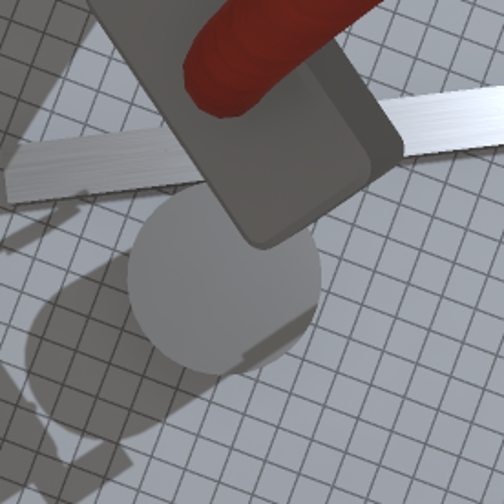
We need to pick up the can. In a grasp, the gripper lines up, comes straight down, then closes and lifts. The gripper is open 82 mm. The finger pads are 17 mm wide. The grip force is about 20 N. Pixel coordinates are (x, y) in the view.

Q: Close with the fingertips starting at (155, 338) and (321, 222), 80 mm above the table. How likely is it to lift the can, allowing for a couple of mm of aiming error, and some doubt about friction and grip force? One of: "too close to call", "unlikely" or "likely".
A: too close to call
